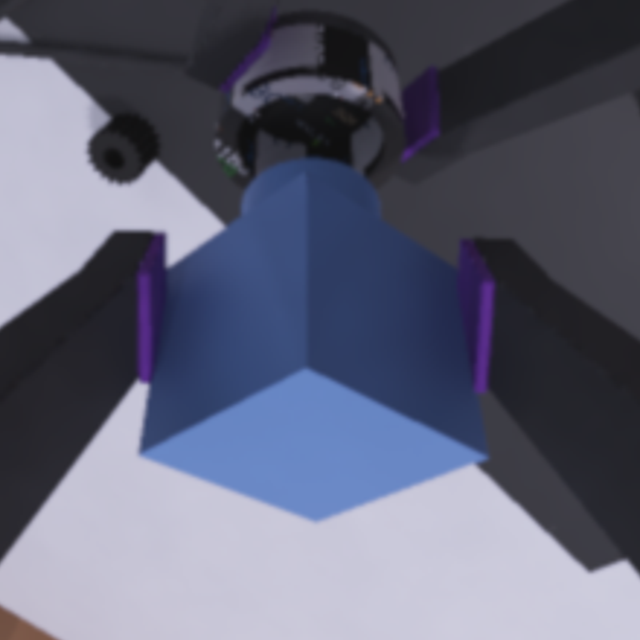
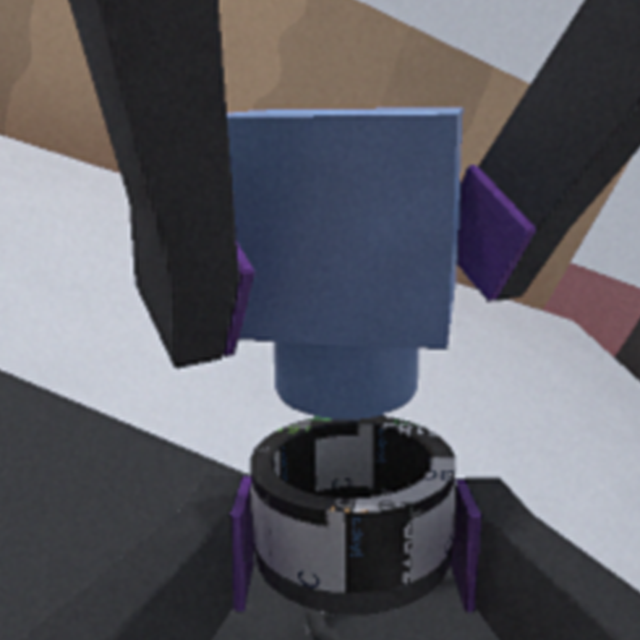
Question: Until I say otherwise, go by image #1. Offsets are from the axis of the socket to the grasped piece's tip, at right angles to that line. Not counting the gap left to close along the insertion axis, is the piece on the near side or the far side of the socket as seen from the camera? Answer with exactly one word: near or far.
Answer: far
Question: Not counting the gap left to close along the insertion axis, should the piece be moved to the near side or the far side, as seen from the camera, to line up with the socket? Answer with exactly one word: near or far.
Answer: near
